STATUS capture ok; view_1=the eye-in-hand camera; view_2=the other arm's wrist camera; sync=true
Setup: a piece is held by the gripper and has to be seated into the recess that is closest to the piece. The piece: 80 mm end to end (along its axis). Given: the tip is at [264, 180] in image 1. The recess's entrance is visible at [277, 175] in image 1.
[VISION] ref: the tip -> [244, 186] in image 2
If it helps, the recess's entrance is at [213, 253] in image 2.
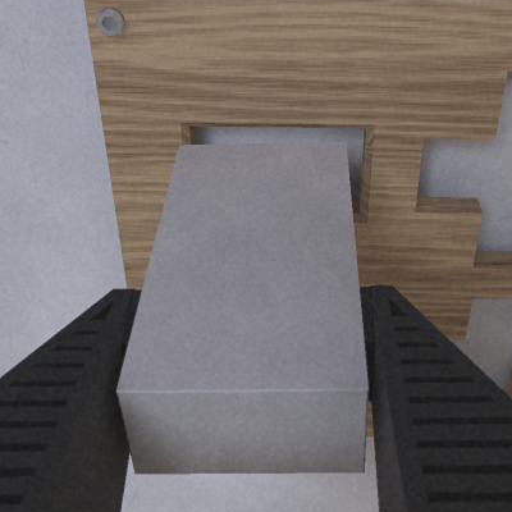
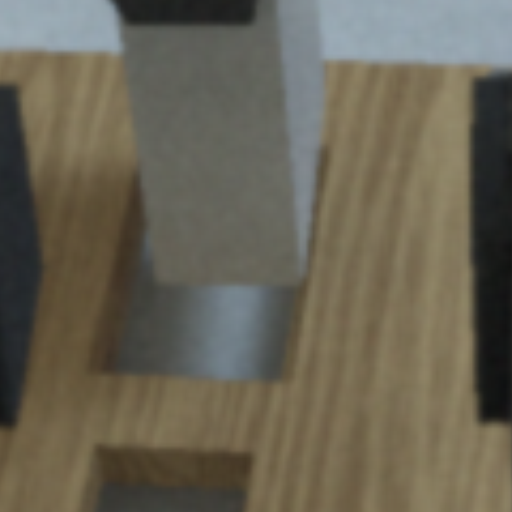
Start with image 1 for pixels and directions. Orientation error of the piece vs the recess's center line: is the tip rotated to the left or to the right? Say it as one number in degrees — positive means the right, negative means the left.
-0.4

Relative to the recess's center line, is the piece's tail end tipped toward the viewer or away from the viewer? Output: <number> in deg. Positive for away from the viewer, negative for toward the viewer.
0.2

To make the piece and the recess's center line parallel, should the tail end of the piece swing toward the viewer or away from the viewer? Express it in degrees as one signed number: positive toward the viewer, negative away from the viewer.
0.2

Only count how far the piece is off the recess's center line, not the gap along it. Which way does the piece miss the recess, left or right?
left

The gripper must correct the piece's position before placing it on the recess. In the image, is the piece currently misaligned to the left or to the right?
To the left

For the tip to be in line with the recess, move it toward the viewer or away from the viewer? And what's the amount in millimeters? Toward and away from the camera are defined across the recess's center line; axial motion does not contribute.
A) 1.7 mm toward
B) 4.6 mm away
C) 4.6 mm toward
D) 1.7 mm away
B

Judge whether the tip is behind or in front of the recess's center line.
in front
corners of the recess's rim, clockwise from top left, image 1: [188, 129], [366, 131], [360, 217], [195, 214]
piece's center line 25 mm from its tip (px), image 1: [260, 239]
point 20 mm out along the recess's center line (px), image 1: [275, 218]
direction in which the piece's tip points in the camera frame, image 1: [0.02, -0.61, 0.79]
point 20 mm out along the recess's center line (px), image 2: [201, 150]
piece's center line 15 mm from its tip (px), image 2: [235, 106]
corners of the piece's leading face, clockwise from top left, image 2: [190, 92], [325, 94], [302, 288], [156, 285]
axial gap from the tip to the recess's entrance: 10.9 mm
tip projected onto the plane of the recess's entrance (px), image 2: [249, 241]
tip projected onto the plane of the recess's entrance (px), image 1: [266, 157]

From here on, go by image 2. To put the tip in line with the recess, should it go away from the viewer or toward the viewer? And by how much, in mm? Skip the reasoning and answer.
1.7 mm toward
